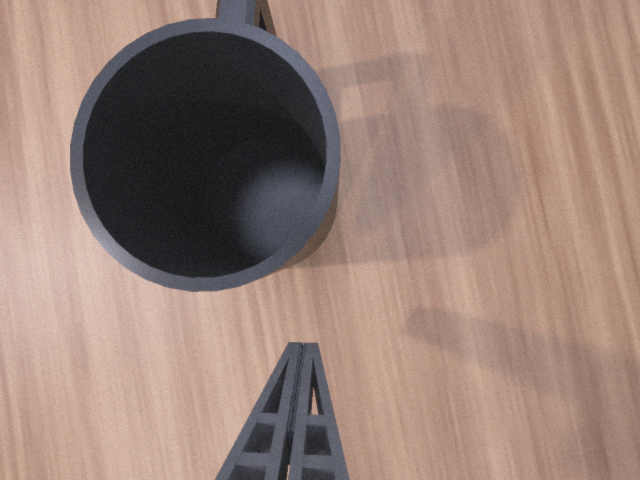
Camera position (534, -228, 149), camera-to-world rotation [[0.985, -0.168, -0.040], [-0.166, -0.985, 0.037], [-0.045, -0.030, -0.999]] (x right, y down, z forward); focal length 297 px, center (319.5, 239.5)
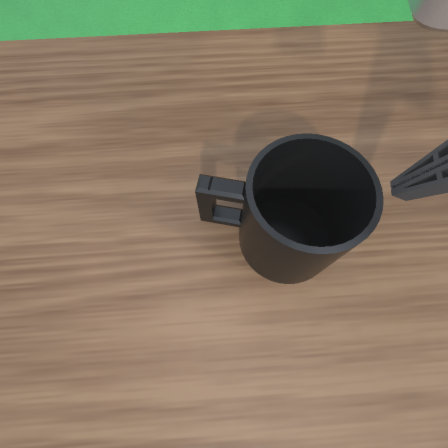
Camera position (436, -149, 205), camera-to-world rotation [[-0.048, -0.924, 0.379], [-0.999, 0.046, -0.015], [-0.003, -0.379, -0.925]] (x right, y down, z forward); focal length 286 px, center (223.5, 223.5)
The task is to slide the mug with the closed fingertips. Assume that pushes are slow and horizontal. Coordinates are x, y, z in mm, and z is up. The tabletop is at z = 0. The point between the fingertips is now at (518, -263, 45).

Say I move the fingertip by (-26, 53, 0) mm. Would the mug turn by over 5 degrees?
Yes.
